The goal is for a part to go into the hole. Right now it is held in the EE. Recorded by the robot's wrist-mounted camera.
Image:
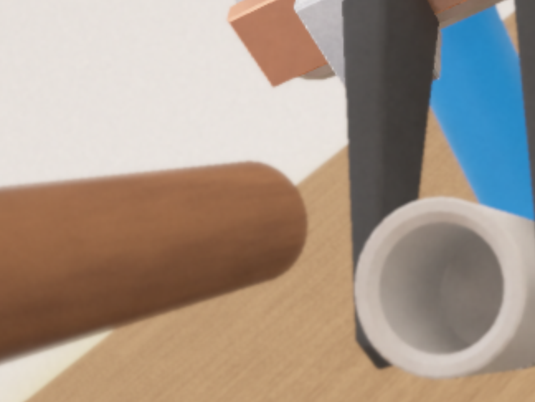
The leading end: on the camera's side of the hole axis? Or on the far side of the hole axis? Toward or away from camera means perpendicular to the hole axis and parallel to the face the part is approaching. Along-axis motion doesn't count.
Far side
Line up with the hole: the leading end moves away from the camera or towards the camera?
Towards
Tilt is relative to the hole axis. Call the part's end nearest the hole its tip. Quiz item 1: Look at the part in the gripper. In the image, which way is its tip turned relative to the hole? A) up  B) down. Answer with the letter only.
A
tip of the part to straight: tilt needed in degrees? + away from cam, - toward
-2°
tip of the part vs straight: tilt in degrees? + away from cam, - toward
+2°
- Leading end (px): (252, 222)
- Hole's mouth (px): (437, 288)
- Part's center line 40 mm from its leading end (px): (49, 264)
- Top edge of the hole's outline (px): (445, 221)
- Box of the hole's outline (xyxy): [375, 221, 501, 355]
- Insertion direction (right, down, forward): [0.38, -0.02, 0.93]
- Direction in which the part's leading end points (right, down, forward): [0.36, -0.19, 0.92]
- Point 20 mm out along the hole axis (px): (374, 283)
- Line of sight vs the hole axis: 20°
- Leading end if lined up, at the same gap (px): (399, 285)
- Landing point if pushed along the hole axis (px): (299, 229)
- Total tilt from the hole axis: 10°
